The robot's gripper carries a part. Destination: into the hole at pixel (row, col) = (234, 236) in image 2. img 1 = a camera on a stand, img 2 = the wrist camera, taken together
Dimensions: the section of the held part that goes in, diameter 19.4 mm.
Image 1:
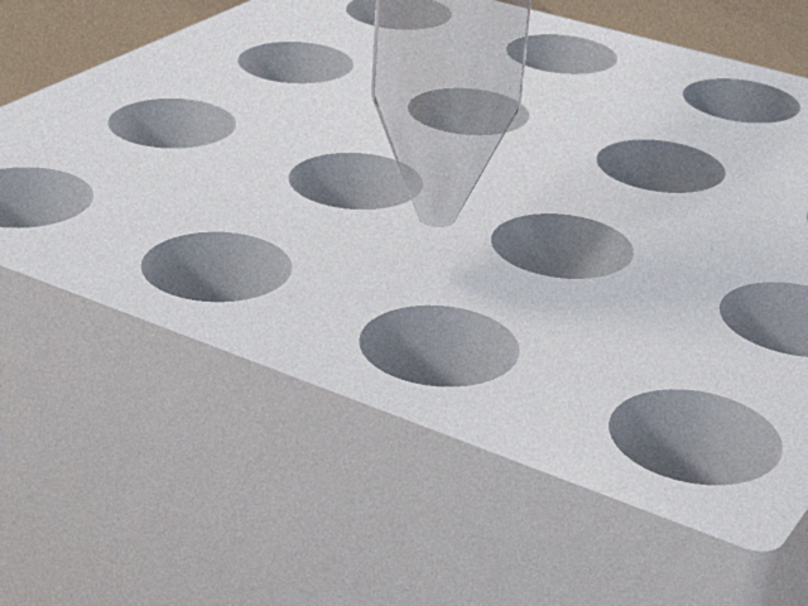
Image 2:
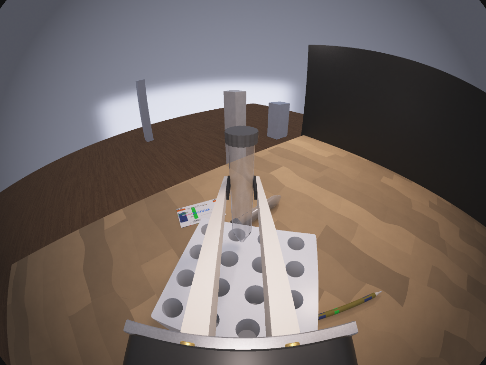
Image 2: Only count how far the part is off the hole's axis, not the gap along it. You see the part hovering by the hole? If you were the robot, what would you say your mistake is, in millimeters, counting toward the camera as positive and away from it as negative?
+16.6 mm

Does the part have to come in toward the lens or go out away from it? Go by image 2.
out

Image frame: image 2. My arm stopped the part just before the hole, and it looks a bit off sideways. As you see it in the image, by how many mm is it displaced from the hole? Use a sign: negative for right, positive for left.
-5.7 mm

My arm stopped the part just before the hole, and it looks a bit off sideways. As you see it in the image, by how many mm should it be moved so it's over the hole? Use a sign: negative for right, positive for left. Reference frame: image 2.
+5.7 mm
